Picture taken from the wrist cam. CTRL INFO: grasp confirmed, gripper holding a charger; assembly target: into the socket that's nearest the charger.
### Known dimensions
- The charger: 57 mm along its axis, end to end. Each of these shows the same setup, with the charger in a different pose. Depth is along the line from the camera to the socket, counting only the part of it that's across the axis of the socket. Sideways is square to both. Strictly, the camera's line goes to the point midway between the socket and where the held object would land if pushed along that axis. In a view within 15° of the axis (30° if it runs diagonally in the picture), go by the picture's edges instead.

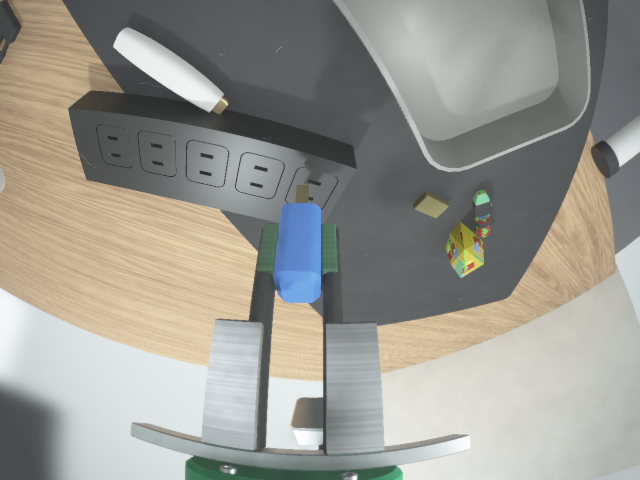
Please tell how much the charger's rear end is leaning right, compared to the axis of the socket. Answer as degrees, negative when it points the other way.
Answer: -0.1

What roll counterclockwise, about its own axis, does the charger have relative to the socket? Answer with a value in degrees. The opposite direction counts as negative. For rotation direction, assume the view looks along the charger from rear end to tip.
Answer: 19.4

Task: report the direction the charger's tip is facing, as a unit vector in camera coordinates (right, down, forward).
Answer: [0.00, -0.80, 0.60]

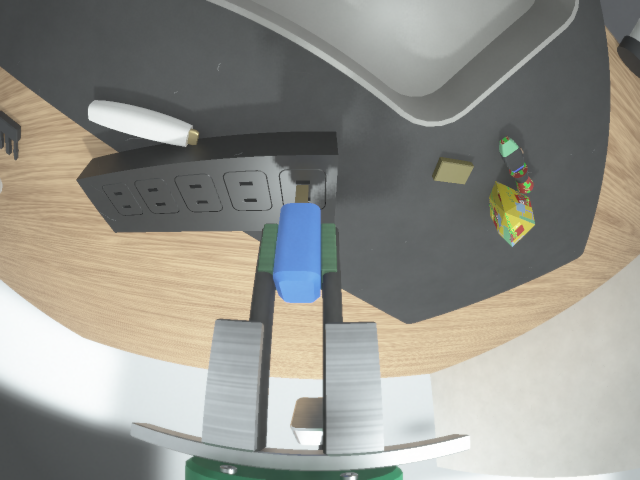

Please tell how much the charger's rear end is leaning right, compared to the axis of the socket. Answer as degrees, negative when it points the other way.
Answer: 0.0

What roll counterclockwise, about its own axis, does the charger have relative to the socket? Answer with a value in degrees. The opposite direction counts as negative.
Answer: 0.0

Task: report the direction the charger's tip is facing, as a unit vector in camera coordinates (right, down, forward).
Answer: [0.00, -0.80, 0.60]

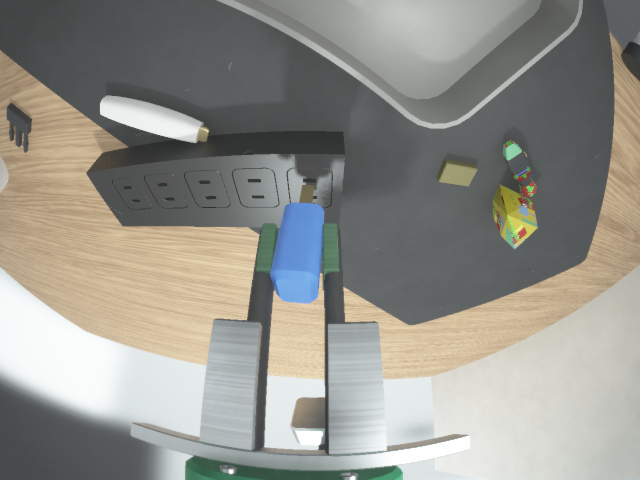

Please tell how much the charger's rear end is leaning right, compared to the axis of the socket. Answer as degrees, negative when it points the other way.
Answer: -2.7

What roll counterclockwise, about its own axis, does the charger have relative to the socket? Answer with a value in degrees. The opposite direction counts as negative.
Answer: 0.0

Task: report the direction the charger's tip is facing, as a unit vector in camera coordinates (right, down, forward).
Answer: [0.08, -0.80, 0.60]

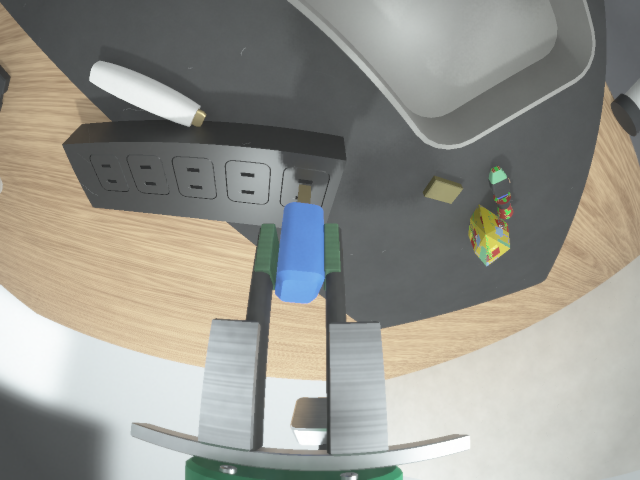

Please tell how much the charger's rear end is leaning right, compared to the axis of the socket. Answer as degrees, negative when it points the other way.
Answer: -0.1

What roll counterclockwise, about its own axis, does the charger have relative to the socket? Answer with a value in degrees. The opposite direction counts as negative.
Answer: 0.0

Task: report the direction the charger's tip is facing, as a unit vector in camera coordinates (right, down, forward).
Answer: [0.00, -0.80, 0.60]

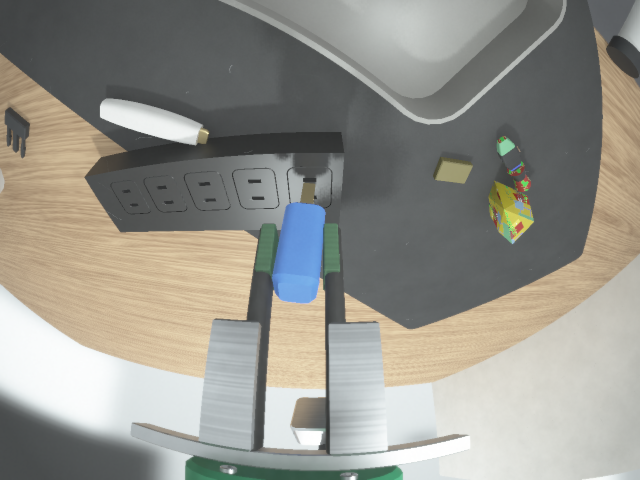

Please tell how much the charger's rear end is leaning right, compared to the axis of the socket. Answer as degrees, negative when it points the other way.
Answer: -4.5

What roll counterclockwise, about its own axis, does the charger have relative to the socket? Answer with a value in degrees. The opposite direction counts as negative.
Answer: -5.2

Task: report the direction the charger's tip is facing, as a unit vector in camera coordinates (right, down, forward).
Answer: [0.08, -0.83, 0.55]

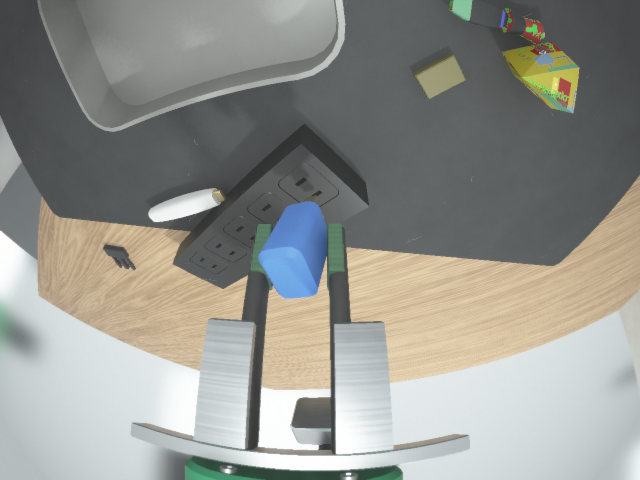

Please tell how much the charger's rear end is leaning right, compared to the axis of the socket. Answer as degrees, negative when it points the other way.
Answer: -9.8

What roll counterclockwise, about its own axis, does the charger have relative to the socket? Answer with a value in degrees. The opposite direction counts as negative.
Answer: -22.5

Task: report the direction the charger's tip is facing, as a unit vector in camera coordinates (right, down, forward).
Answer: [0.18, -0.58, 0.79]

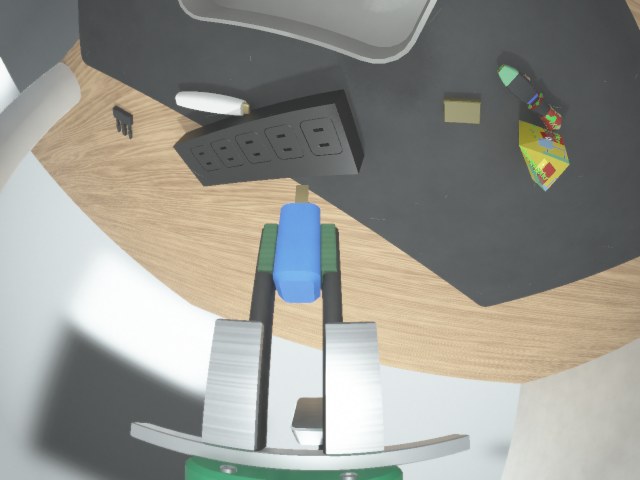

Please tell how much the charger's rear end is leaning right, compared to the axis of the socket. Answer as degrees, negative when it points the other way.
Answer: 15.0

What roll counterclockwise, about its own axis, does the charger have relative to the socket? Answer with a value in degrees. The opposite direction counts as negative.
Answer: -19.6

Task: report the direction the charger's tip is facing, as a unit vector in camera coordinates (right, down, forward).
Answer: [0.00, -0.80, 0.60]

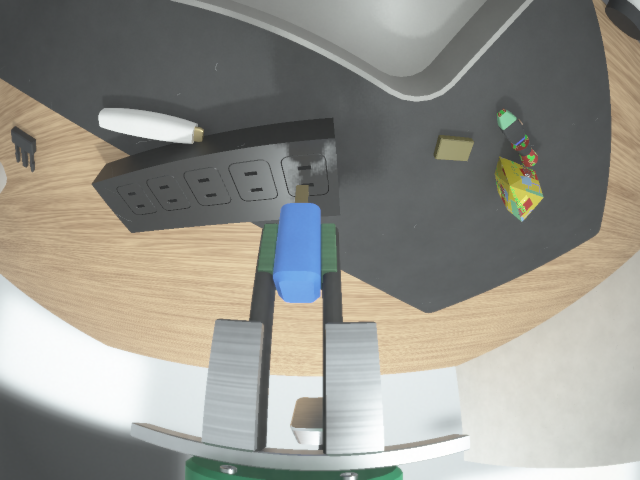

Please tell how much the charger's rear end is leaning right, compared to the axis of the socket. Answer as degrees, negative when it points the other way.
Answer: 0.0

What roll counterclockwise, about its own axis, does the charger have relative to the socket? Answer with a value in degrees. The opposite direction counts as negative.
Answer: -5.6

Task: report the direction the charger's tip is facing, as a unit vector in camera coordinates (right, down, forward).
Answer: [0.00, -0.80, 0.60]
